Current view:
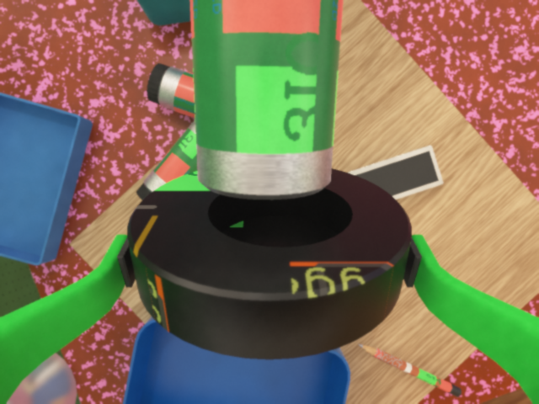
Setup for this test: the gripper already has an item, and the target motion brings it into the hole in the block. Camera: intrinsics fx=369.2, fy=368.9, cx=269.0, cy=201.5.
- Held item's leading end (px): (264, 182)
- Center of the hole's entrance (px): (279, 208)
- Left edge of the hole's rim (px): (208, 207)
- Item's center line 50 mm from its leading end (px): (266, 17)
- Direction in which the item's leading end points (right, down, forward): [-0.02, 0.95, 0.30]
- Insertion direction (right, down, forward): [0.00, 0.90, 0.44]
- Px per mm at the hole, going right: 2.8
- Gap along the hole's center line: 11 mm
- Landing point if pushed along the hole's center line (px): (264, 211)
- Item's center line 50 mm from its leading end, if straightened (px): (263, 14)
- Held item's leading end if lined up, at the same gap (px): (280, 179)
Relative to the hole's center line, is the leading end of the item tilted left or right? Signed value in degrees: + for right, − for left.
-1
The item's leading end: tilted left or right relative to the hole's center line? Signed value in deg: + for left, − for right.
1
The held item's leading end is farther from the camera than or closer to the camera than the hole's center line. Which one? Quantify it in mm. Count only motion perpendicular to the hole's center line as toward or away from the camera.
Closer, 3 mm
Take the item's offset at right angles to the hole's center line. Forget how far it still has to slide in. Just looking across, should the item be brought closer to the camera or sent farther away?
farther away
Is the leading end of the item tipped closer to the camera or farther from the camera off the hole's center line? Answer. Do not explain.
Closer
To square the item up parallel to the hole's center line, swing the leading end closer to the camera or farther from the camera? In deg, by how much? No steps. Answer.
Farther, 9 degrees
